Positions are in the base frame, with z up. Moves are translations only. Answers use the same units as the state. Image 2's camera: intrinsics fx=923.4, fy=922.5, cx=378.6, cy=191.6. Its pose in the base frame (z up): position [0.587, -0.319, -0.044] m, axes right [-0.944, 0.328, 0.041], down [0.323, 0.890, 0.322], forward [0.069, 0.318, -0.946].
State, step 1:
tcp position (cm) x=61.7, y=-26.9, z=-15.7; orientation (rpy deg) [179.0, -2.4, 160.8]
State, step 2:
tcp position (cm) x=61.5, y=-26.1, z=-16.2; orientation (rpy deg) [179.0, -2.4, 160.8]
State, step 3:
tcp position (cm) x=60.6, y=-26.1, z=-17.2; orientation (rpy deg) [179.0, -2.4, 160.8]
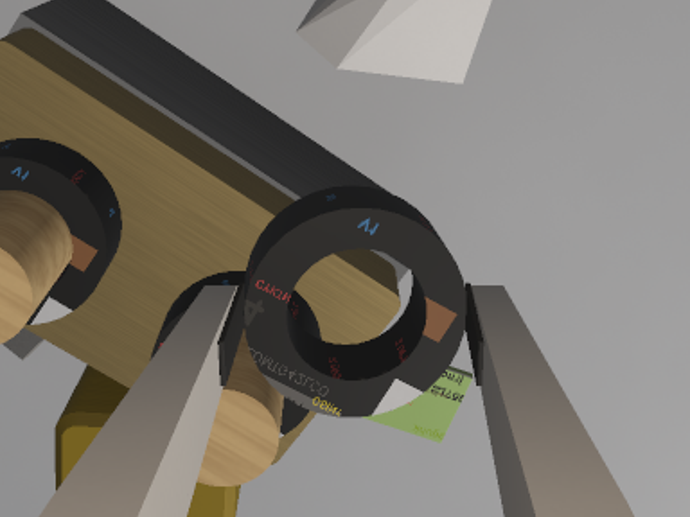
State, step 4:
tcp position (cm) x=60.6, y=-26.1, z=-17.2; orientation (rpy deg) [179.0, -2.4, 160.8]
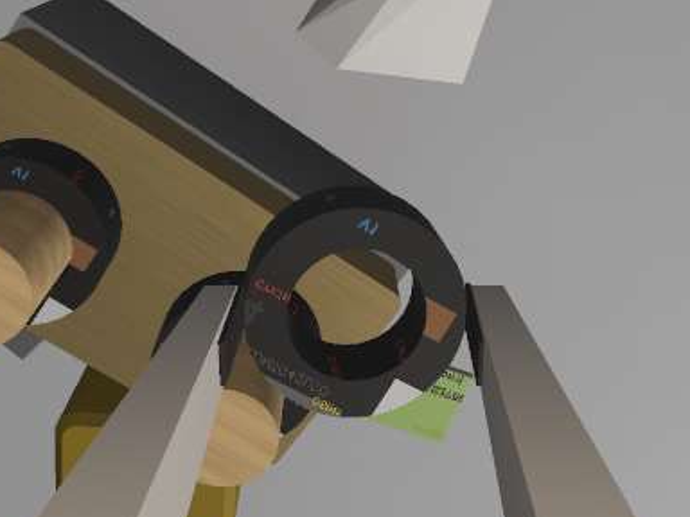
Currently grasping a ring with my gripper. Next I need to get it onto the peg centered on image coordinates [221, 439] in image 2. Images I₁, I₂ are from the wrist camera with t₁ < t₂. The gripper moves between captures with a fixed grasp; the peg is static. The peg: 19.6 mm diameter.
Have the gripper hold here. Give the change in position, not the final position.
x=0.0, y=0.0, z=0.0

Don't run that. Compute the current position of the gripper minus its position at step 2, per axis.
x=-0.9, y=0.0, z=-1.0

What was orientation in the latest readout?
[179.0, -2.4, 160.8]

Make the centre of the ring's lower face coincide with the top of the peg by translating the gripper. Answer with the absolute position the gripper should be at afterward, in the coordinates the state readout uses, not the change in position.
x=63.7, y=-24.0, z=-17.4
